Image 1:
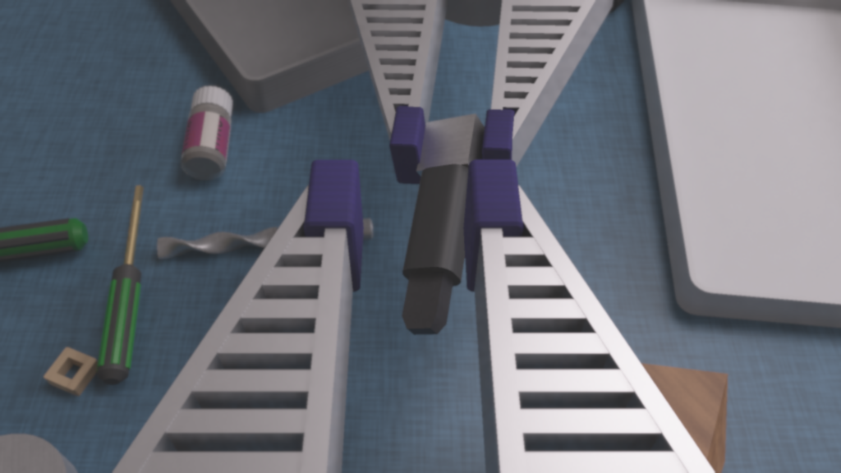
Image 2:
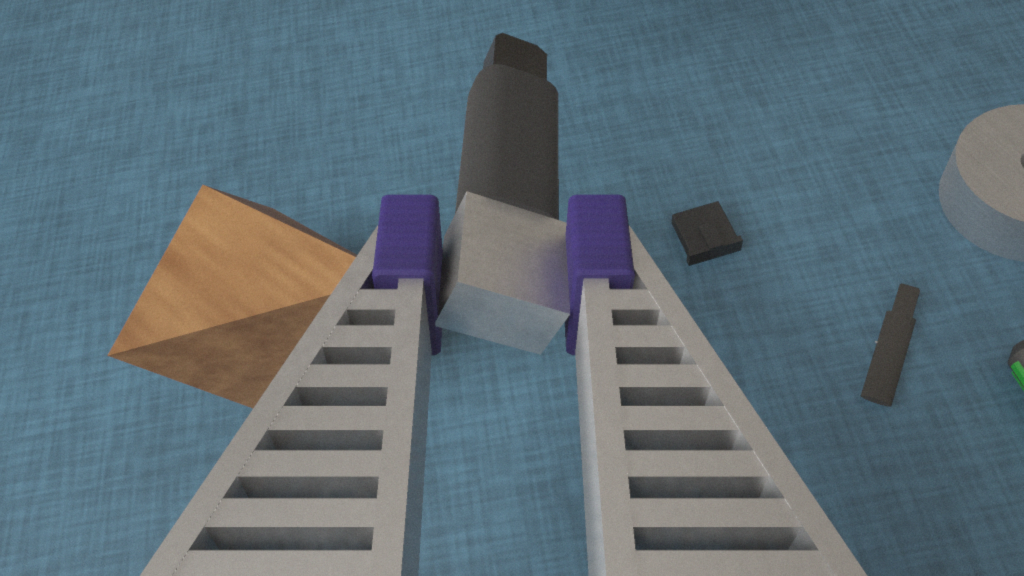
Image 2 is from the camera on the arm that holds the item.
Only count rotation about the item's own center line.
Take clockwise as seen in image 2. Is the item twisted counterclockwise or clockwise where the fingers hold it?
clockwise
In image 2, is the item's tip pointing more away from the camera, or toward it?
away
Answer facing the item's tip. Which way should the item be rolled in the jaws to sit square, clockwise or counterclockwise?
clockwise
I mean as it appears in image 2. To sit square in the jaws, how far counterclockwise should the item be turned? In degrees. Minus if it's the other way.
22
